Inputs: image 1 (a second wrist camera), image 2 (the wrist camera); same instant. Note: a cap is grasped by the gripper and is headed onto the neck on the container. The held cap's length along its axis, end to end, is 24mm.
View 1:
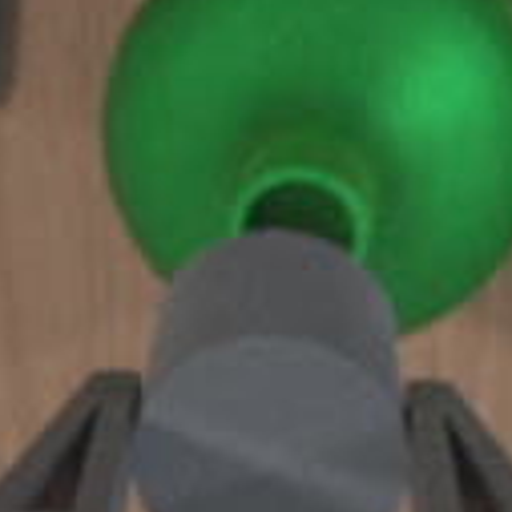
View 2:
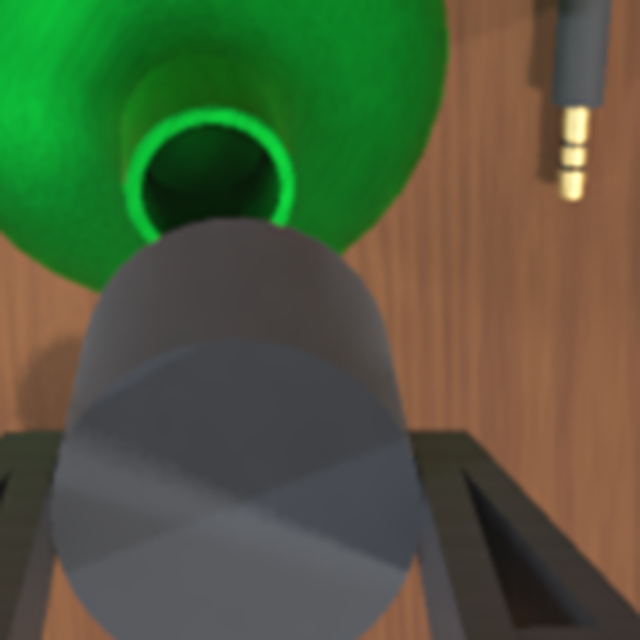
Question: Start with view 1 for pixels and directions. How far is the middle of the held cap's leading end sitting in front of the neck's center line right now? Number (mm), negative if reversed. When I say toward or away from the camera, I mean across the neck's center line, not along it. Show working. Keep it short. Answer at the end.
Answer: View 1: leading end at (273, 343), neck at (297, 235)
View 2: leading end at (236, 364), neck at (211, 190)
Let g be the gap along the axis, d the offset away from view 1's camera, and s the offset to the right in view 1
s ≈ 0.3 mm
In view 1 it looks 9.7 mm out along the axis: 0.29 g + 0.96 d = 9.7
In view 2 it looks 12.2 mm out along the axis: 0.33 g - 0.88 d - 0.34 s = 12.2
Solving: g = 35.6 mm, d = -0.6 mm
Answer: 0.6
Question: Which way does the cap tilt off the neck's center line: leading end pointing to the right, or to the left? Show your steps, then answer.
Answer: Leading end at (273, 343)
20 mm back along its center line: (271, 442)
If it were straight, that would be at (252, 428)
The difference has a component of 21.2 px to the right
At about 12.86 px/mm, that's 21.2 / 12.86 = 1.6 mm
Its tail end leans asin(1.6 / 20) = 5° that way, so its leading end points to the left
Answer: Left
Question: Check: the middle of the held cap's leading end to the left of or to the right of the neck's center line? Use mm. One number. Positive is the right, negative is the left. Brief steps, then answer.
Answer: Leading end at (273, 343), neck at (297, 235)
Gap along the axis ≈ 35.2 mm
Pushed straight on, it lands at (301, 230)
Its miss has a component of 2.7 px to the right
Scale that way ≈ 9.58 px/mm
Offset = 2.7 / 9.58 = 0.3 mm
Answer: 0.3
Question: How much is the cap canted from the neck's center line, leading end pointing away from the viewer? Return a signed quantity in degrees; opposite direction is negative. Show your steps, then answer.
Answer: Leading end at (273, 343)
20 mm back along its center line: (271, 442)
If it were straight, that would be at (252, 428)
The difference has a component of 9.7 px away from the viewer
At about 11.7 px/mm, that's 9.7 / 11.7 = 0.8 mm
Its tail end leans asin(0.8 / 20) = 2° that way, so its leading end points toward the viewer
Answer: -2
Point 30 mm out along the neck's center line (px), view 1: (273, 329)
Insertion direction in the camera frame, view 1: [0.01, -0.13, 0.99]
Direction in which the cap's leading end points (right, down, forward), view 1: [-0.06, -0.18, 0.98]
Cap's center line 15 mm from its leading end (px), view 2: (236, 452)
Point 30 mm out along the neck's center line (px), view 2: (236, 327)
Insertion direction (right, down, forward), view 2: [-0.09, -0.32, 0.94]
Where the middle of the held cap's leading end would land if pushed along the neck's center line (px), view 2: (206, 196)
